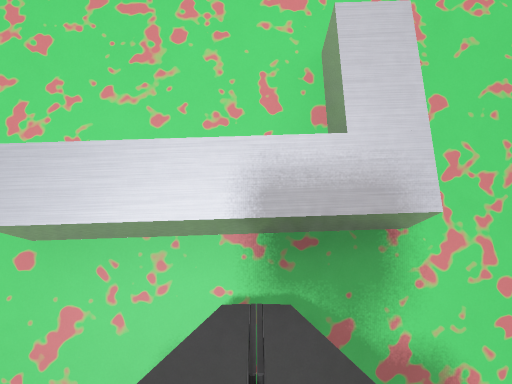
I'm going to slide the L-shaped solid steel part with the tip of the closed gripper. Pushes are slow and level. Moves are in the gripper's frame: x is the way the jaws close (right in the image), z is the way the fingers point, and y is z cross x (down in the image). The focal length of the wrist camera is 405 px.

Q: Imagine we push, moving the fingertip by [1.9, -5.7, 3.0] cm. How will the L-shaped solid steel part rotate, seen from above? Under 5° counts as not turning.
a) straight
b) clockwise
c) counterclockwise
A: c
